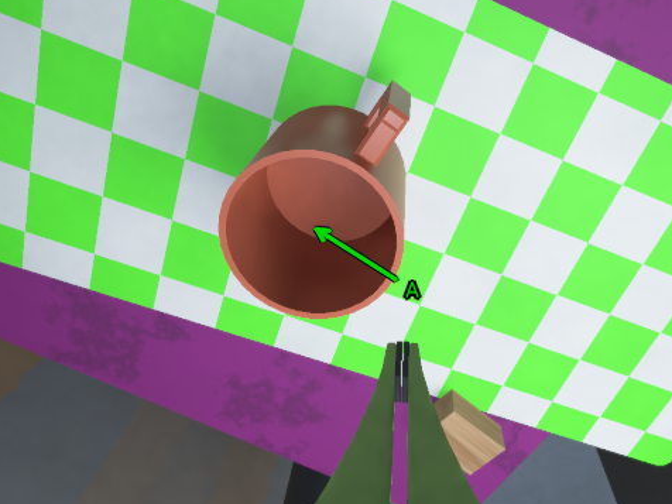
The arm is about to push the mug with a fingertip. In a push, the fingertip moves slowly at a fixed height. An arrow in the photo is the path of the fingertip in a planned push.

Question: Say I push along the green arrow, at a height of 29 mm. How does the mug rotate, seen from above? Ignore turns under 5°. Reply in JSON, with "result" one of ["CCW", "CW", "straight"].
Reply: {"result": "CW"}
